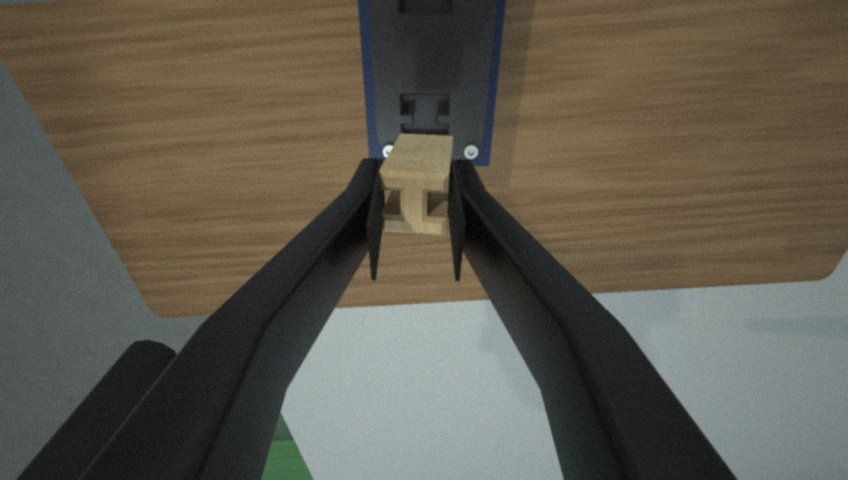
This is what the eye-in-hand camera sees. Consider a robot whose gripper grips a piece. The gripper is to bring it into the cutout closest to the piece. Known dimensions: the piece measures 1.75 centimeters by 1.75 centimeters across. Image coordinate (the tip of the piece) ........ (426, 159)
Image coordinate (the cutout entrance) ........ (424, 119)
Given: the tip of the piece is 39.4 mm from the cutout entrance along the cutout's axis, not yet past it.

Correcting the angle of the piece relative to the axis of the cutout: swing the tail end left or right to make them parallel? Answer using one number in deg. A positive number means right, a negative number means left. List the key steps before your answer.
Tip at (426, 159)
30 mm back along its center line: (416, 193)
If it were straight, that would be at (428, 196)
The difference has a component of 11.3 px left
At about 3.6 px/mm, that's 11.3 / 3.6 = 3.1 mm
Its tail end leans asin(3.1 / 30) = 6° that way, so its tip points right
Answer: +6
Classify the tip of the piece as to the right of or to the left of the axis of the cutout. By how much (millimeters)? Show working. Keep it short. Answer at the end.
Tip at (426, 159), cutout at (424, 119)
Gap along the axis ≈ 39.4 mm
Pushed straight in, it lands at (424, 128)
Its miss has a component of 0.1 px left
Scale that way ≈ 2.31 px/mm
Offset = 0.1 / 2.31 = 0.0 mm
Answer: 0.0 mm
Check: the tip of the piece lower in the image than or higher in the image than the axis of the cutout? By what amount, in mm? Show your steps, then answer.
Tip at (426, 159), cutout at (424, 119)
Gap along the axis ≈ 39.4 mm
Pushed straight in, it lands at (424, 128)
Its miss has a component of 8.6 px toward the bottom of the picture
Scale that way ≈ 2.34 px/mm
Offset = 8.6 / 2.34 = 3.7 mm
Answer: 3.7 mm lower
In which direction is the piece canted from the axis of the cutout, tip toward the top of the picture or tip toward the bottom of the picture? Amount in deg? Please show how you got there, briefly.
Tip at (426, 159)
30 mm back along its center line: (416, 193)
If it were straight, that would be at (428, 196)
The difference has a component of 3.0 px toward the top of the picture
At about 3.29 px/mm, that's 3.0 / 3.29 = 0.9 mm
Its tail end leans asin(0.9 / 30) = 2° that way, so its tip points toward the bottom of the picture
Answer: 2 degrees down
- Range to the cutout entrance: 17.0 cm
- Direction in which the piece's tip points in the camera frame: [0.09, -0.50, 0.86]
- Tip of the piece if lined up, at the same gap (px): (426, 148)
